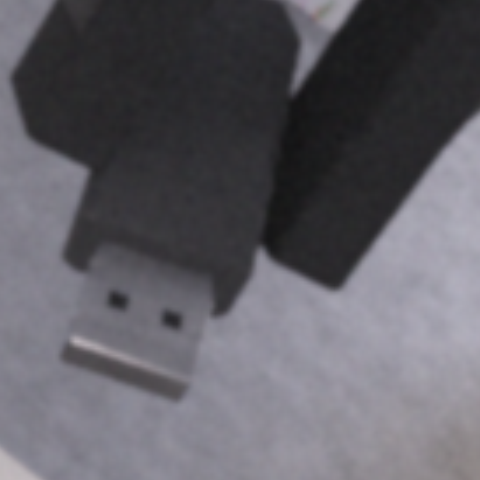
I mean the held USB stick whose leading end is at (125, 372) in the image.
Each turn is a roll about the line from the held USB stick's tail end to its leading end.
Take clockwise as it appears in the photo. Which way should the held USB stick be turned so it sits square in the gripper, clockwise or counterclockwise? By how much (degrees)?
Clockwise, 18.6°
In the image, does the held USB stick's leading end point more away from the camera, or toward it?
Toward
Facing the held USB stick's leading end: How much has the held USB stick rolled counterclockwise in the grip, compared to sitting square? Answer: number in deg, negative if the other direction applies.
18.6
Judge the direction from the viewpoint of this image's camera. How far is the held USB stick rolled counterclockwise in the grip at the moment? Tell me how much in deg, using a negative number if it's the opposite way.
18.6
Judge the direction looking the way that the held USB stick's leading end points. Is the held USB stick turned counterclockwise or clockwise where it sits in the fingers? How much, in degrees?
Clockwise, 18.6°
